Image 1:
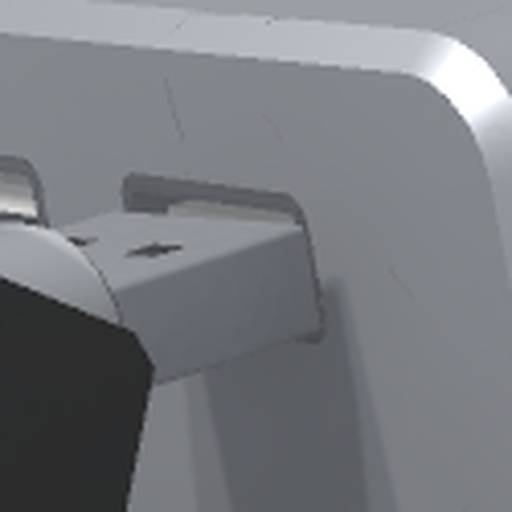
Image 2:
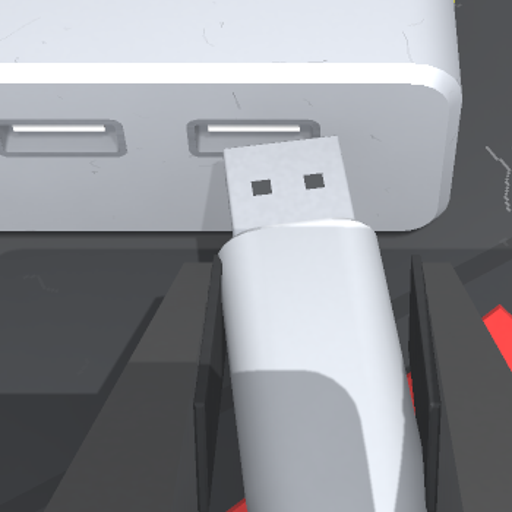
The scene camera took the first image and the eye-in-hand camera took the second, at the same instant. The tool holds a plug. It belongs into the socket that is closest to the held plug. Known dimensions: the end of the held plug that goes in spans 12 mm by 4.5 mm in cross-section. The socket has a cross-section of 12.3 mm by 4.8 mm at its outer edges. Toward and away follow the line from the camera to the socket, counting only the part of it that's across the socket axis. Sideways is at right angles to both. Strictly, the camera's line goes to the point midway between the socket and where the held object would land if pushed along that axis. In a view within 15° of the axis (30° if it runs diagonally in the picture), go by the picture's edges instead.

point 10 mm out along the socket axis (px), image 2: [250, 217]
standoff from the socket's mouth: 2.2 mm
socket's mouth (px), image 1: [221, 256]
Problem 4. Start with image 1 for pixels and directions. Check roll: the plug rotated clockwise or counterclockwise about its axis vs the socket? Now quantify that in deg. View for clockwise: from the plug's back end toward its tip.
0 degrees
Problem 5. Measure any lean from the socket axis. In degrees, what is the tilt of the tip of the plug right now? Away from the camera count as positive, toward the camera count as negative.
+9°
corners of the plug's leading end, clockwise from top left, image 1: [113, 209], [307, 223], [326, 331], [131, 312]
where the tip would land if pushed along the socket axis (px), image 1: [259, 256]
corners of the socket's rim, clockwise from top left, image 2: [193, 124], [312, 124], [312, 152], [197, 152]
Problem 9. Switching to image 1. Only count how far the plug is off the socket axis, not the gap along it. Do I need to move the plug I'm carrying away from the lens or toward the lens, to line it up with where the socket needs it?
I need to move it away from the lens.
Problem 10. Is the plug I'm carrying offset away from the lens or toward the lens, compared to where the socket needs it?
It's offset toward the lens.
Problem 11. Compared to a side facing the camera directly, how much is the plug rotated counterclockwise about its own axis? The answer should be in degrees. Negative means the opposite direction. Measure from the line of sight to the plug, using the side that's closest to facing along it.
-15
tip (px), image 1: [217, 269]
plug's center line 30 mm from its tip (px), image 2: [324, 415]
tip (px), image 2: [280, 153]
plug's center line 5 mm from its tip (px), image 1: [131, 296]
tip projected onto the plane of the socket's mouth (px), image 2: [281, 137]
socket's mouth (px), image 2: [253, 138]
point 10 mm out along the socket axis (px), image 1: [30, 313]
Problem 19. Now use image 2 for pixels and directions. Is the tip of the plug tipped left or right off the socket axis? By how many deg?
left, 8 degrees
